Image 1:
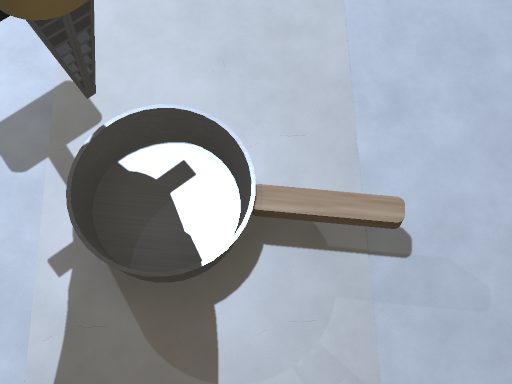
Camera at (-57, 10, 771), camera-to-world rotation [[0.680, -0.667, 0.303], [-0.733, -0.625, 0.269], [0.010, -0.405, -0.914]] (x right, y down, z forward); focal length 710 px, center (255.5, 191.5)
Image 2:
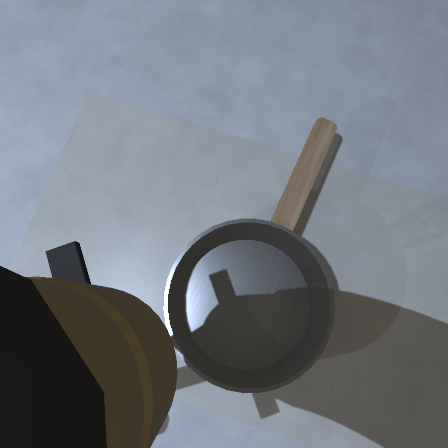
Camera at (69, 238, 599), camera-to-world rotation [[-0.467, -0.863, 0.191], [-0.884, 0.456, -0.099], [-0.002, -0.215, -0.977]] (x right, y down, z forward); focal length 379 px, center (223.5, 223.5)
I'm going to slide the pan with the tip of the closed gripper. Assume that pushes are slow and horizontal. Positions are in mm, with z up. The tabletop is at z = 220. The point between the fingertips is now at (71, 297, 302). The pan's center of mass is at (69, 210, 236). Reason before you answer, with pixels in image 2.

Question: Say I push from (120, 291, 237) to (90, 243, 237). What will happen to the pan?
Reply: Center of mass: (250, 293)
Path: (149, 285) to (209, 290)
Looking along the push, its line passes 1 mm right of the center of mass.
That leaves almost no lever to turn it.
Answer: It slides along with almost no turn.
